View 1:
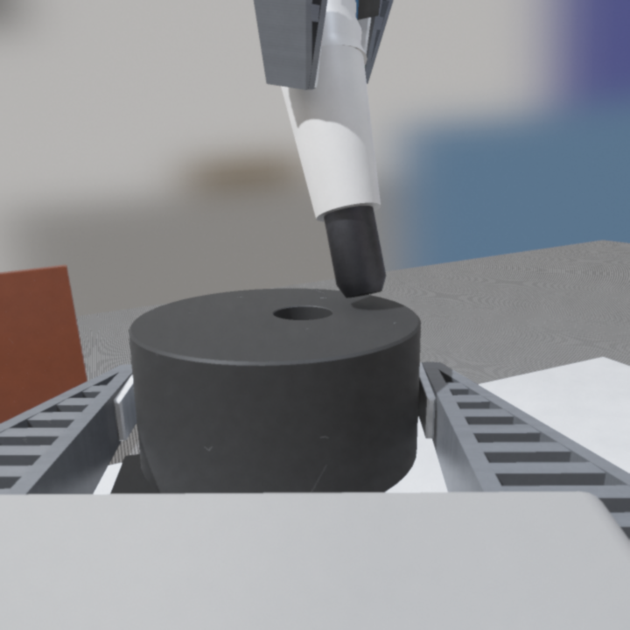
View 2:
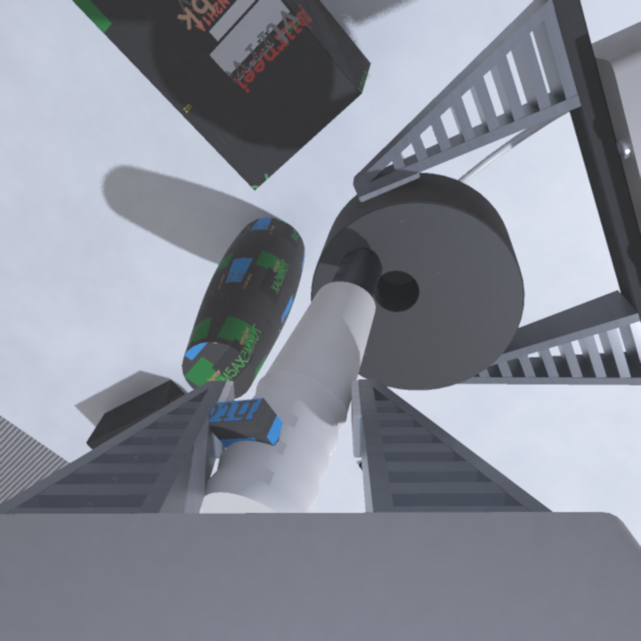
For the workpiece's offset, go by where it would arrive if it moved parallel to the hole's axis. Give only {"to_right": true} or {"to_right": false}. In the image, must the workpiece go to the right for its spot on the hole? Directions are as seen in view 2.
{"to_right": true}
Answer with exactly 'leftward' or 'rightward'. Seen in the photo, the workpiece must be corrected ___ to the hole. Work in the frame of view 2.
rightward
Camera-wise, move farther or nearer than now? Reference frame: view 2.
Farther
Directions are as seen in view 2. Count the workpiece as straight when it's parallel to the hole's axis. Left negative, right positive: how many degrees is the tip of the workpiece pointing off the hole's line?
9°
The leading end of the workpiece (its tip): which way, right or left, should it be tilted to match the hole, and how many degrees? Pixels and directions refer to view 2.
Left, 9°
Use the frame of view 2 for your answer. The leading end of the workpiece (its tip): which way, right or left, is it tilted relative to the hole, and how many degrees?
Right, 9°
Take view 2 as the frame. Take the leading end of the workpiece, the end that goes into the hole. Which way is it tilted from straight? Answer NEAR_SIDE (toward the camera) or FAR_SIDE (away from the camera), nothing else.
NEAR_SIDE
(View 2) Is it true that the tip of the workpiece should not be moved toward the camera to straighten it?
Yes
